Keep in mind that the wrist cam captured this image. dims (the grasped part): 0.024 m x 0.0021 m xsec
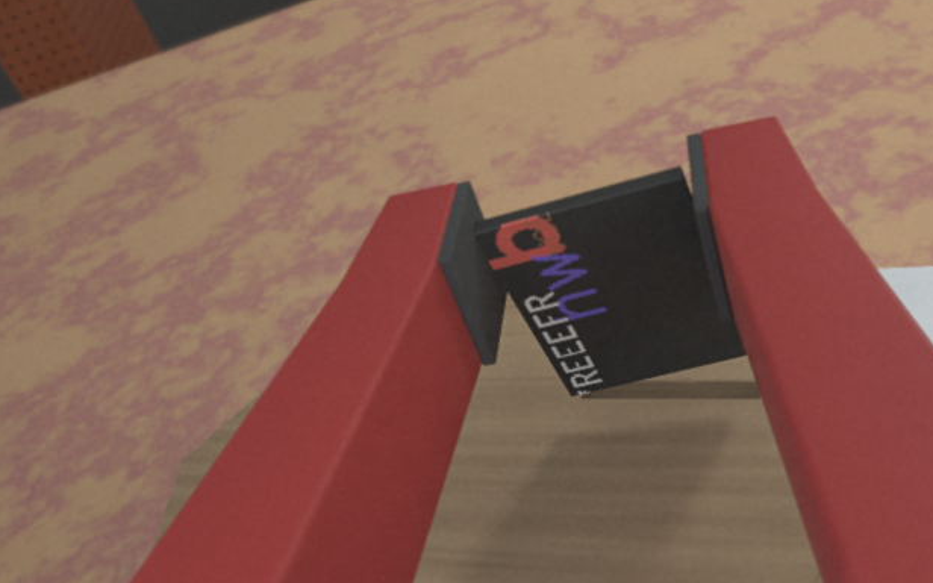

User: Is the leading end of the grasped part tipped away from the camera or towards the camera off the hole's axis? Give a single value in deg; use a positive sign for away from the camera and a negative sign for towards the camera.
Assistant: 9
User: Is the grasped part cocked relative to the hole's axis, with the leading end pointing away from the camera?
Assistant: Yes
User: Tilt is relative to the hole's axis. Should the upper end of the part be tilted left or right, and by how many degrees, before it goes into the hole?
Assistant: Right, 5 degrees
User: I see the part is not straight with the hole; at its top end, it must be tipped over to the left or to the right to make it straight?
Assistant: It must be tipped to the right.
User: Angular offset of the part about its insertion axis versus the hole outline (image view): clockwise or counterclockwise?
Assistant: counterclockwise
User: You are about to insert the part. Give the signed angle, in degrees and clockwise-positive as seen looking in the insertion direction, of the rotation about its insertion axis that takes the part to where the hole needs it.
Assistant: +14°
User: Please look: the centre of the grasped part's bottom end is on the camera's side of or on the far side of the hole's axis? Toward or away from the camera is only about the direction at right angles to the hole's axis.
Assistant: Camera's side
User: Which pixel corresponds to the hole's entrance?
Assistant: [668, 389]
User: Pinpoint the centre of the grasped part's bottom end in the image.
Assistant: [658, 370]
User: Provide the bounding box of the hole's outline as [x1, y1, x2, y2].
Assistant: [579, 380, 761, 397]
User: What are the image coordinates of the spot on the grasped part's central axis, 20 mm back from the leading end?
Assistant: [609, 271]
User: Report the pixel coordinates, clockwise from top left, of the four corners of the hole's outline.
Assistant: [585, 381], [761, 380], [758, 397], [579, 397]
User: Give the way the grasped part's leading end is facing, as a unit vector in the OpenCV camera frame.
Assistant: [0.30, 0.67, 0.68]
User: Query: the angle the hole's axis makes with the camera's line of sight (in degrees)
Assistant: 47
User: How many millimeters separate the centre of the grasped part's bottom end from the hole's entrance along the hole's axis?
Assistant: 5 mm
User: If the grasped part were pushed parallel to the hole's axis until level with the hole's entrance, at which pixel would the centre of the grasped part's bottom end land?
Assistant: [666, 396]
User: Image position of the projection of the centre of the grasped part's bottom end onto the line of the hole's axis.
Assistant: [660, 363]
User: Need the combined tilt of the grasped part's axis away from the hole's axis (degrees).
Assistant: 10
